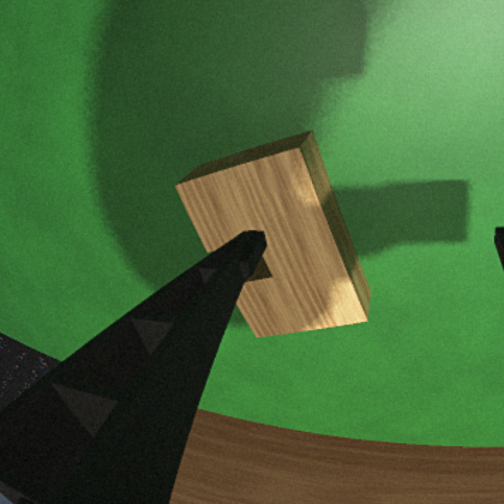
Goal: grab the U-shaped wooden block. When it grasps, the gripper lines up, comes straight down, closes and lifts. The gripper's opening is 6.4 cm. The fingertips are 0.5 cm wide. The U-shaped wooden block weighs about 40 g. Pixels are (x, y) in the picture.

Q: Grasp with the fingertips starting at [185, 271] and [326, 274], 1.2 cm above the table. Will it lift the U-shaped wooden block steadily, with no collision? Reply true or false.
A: false
